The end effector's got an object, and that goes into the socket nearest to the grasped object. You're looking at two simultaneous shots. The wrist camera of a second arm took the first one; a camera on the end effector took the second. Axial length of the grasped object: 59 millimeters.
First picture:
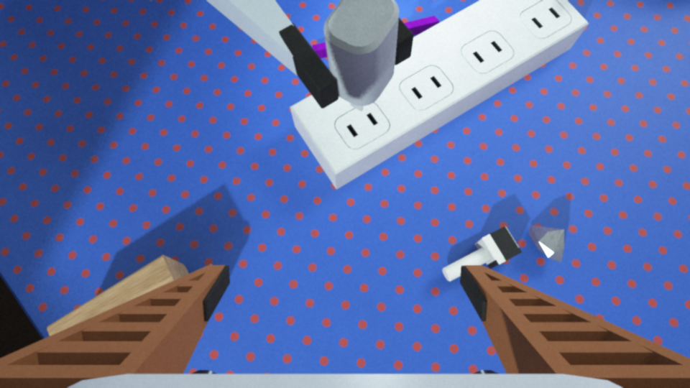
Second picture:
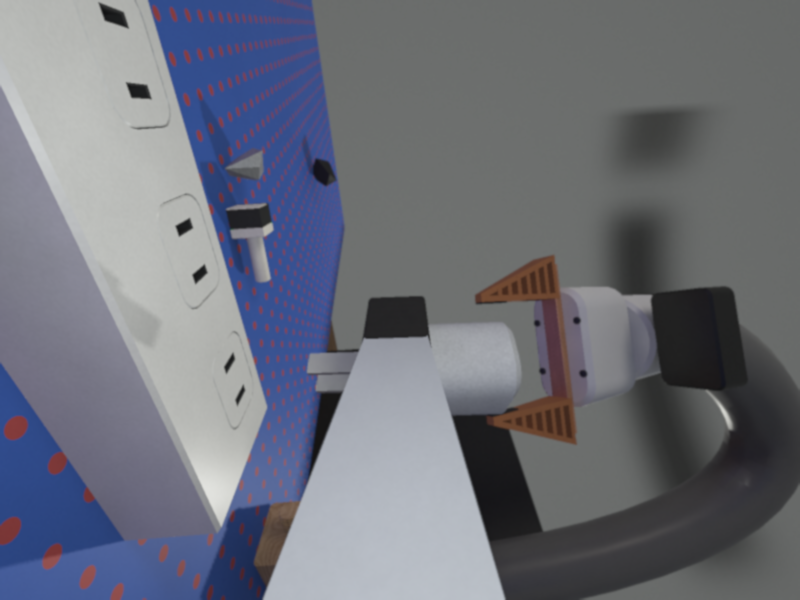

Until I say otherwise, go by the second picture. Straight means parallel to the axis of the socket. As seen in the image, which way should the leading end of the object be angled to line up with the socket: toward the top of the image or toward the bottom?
bottom
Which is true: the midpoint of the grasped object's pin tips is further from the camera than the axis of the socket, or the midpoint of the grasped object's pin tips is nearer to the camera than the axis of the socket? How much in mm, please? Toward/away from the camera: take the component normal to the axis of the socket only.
Nearer, 3 mm
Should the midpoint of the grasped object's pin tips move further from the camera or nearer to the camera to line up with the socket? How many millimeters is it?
Further, 3 mm
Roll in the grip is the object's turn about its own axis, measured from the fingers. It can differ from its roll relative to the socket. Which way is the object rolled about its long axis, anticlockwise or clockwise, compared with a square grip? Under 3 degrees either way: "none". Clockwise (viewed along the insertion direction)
Anticlockwise
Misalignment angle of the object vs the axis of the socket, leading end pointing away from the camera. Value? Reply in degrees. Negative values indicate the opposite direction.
0
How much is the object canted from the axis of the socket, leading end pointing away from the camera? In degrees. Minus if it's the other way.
0
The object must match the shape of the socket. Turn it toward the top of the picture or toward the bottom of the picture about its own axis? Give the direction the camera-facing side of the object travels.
Up
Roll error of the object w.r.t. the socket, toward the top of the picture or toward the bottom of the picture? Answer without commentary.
Down
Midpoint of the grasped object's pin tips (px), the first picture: x=363, y=97
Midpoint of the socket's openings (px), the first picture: x=362, y=124
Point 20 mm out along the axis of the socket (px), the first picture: x=363, y=107
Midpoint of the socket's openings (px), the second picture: x=235, y=379
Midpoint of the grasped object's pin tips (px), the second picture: x=312, y=373
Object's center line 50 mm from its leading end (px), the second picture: x=476, y=369
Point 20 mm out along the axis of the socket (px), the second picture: x=299, y=374
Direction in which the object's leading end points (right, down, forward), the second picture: [-1.00, 0.03, -0.01]
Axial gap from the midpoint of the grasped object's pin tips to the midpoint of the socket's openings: 25 mm
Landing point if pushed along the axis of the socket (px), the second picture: x=231, y=379
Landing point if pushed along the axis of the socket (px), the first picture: x=362, y=120
